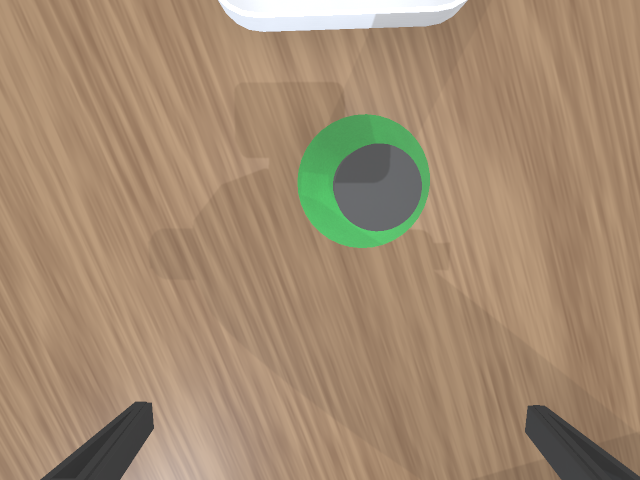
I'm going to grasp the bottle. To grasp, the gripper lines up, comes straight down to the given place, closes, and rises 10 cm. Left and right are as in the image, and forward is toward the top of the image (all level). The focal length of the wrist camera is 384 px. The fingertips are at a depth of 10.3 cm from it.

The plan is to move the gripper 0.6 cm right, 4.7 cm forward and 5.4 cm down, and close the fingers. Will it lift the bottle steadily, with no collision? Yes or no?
No
